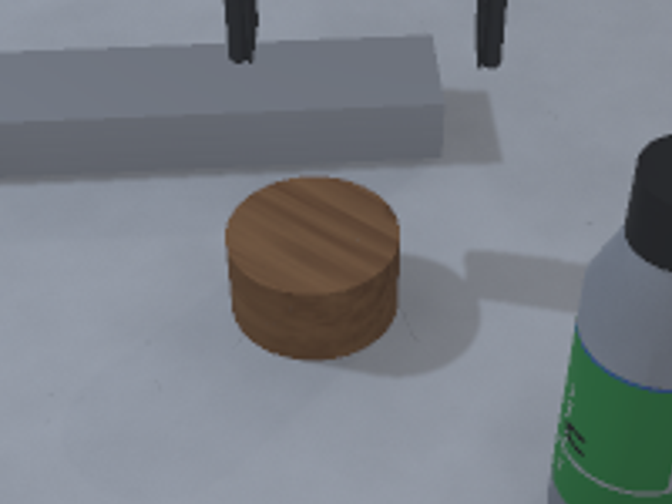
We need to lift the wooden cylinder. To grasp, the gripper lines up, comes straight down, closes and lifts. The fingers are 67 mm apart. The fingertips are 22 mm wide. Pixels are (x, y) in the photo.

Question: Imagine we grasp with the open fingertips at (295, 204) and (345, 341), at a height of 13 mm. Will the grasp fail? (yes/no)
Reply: no
